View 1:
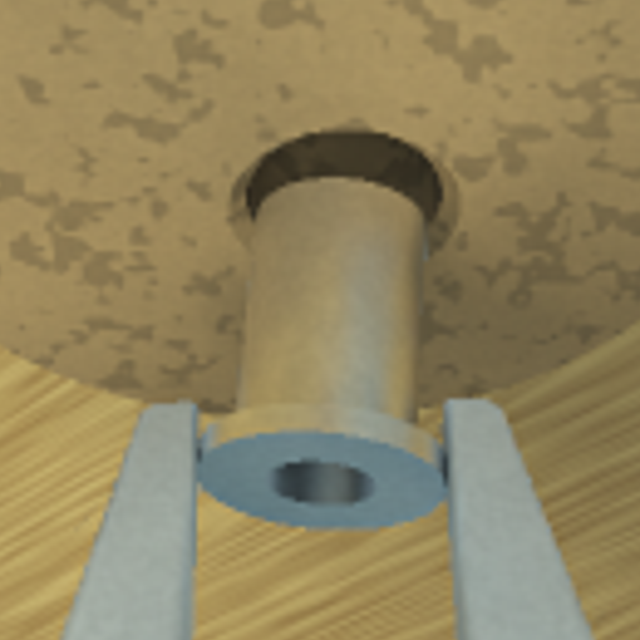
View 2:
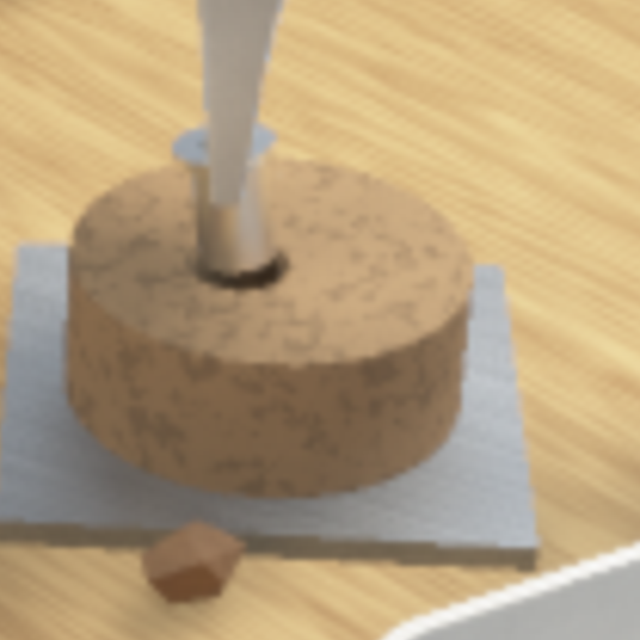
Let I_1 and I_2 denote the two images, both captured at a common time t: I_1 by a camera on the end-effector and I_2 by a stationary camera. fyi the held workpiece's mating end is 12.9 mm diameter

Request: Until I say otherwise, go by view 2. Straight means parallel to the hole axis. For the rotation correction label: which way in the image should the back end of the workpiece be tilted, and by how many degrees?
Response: Right, 9.5°

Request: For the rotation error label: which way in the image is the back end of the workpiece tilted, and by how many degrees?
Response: Left, 9.5°

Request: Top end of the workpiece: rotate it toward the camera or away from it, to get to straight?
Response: Toward

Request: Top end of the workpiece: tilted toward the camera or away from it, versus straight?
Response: Away
